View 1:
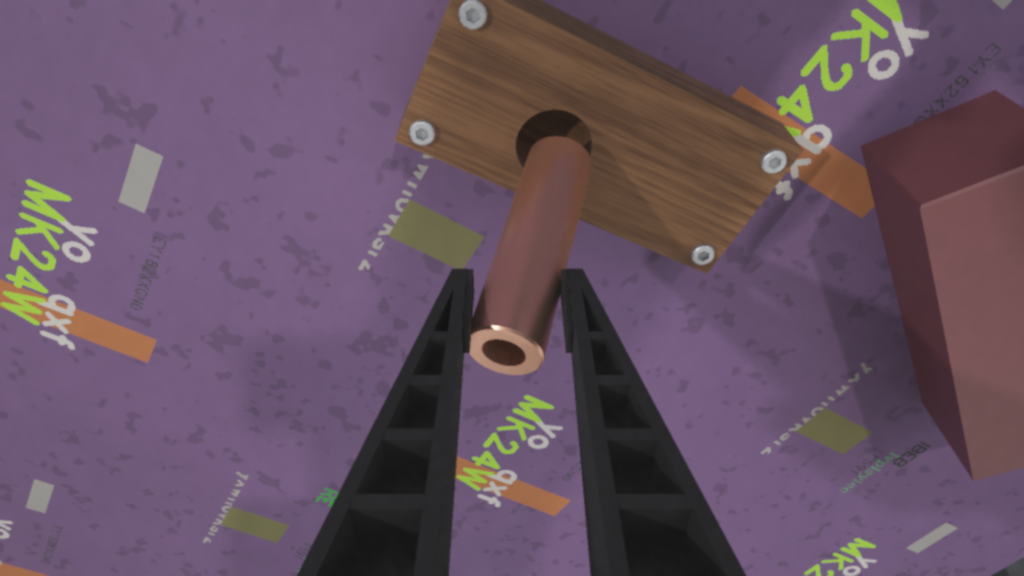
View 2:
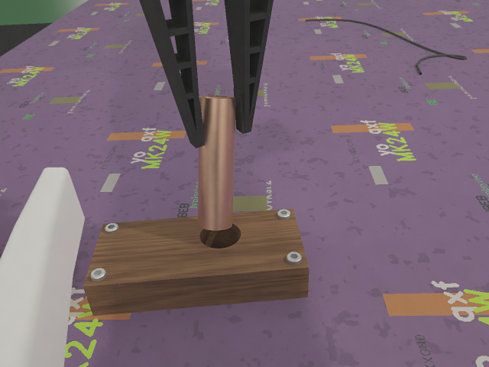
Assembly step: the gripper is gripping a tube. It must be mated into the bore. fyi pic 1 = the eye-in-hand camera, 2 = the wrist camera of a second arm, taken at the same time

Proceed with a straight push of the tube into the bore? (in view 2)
Not yet. Swing the tube's tail end 7 degrees left and 18 degrees toward the camera, pivoting on its leading end. Move the tube 1.9 mm right and 1.2 mm toward the camera. Then guide it straight in.
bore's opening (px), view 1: (553, 146)
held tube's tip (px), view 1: (559, 162)
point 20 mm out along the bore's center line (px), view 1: (557, 183)
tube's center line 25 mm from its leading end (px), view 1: (538, 233)
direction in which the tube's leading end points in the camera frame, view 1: [0.23, -0.75, 0.62]
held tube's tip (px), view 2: (215, 224)
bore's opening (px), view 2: (220, 234)
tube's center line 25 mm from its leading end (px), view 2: (216, 171)
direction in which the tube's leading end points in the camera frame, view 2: [-0.03, 0.97, 0.24]
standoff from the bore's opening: 5.4 mm
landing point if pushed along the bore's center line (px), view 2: (216, 233)
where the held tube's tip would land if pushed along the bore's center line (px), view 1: (558, 153)
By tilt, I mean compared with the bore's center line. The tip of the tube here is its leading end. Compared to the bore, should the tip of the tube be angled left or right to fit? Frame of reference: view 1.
Left.
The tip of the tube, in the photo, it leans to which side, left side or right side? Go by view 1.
right
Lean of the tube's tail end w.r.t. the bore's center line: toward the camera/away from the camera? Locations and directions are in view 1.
away
